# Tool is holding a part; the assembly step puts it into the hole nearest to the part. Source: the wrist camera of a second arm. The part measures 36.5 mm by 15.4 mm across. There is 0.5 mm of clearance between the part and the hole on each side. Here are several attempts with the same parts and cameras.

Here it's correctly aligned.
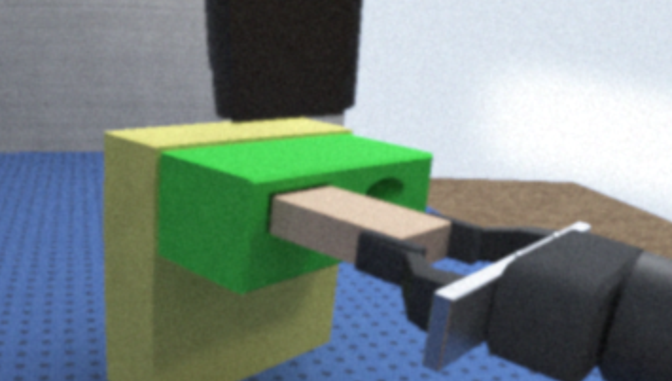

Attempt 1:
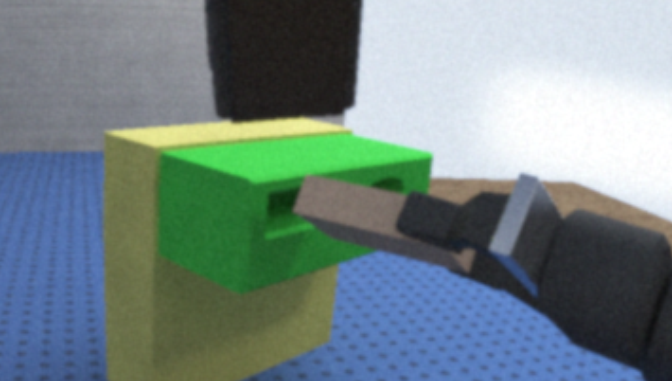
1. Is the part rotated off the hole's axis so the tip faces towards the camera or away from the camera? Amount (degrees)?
9° towards
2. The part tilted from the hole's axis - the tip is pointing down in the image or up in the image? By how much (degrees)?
4° down
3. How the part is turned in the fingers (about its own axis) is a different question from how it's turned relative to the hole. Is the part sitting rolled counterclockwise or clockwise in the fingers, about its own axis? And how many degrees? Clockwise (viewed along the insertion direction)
2° counterclockwise
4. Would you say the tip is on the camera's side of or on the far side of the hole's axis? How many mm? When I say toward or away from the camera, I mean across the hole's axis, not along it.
7.7 mm to the camera's side
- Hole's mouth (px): (301, 208)
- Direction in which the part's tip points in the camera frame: [-0.82, -0.22, 0.53]

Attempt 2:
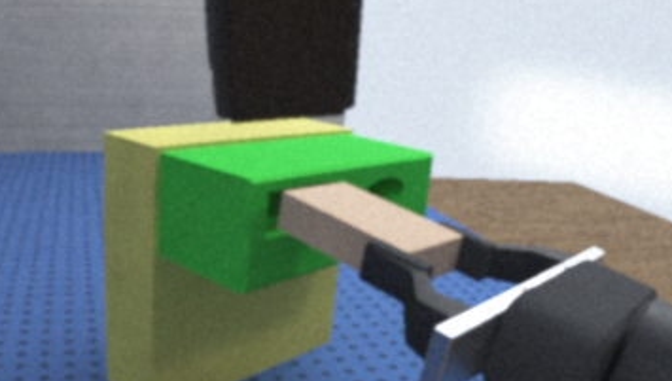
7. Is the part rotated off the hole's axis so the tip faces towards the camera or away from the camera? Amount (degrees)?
0°
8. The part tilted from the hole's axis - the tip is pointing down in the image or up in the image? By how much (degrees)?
7° up
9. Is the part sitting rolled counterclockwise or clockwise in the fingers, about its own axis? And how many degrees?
0°
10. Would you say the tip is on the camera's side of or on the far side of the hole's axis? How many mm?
3.5 mm to the camera's side
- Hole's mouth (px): (301, 208)
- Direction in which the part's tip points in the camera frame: [-0.67, -0.37, 0.64]

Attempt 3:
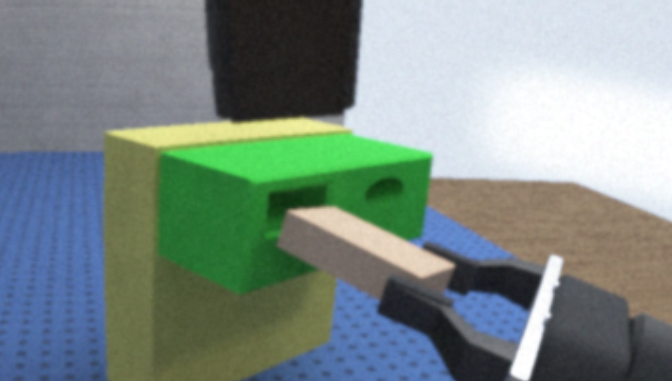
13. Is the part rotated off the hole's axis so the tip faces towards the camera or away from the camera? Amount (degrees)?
10° towards
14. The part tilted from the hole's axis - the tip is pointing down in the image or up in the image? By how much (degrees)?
7° up
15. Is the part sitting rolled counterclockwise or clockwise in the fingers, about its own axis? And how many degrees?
7° clockwise
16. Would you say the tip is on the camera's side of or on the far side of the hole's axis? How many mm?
1.8 mm to the far side
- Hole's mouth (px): (301, 208)
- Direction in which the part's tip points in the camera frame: [-0.76, -0.40, 0.50]

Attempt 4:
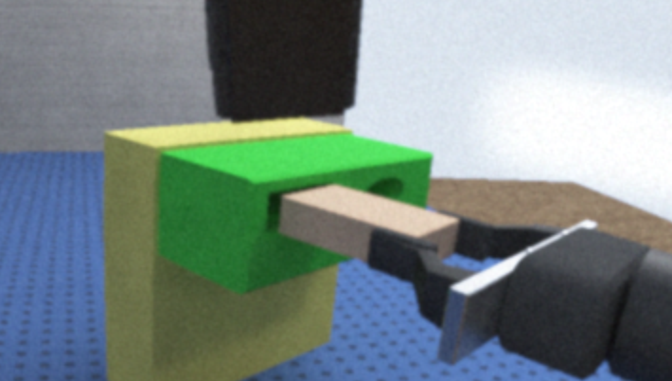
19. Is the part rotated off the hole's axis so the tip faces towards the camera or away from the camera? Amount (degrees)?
4° towards
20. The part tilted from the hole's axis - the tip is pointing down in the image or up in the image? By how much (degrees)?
1° down
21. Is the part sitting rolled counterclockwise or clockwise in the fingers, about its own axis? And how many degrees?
0°
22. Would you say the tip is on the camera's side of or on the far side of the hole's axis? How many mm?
2.2 mm to the far side
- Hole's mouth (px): (301, 208)
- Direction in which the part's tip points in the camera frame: [-0.76, -0.26, 0.60]
